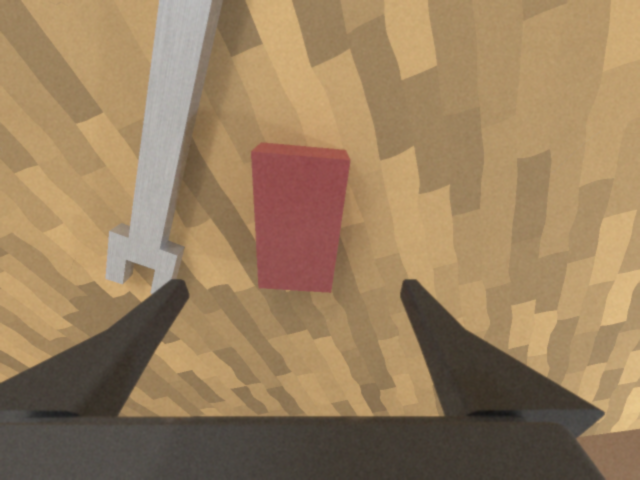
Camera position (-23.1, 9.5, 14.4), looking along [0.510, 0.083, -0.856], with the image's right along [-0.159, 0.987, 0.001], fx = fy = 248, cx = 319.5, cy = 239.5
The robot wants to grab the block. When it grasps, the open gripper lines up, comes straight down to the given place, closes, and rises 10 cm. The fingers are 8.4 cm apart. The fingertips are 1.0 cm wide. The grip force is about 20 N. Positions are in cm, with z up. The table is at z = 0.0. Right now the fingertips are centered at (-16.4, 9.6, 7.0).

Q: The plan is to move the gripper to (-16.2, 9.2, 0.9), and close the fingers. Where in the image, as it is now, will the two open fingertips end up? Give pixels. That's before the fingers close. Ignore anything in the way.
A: (227, 219) and (365, 219)

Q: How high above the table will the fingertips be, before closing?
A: 0.9 cm

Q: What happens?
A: It's held firmly, and lifts cleanly.
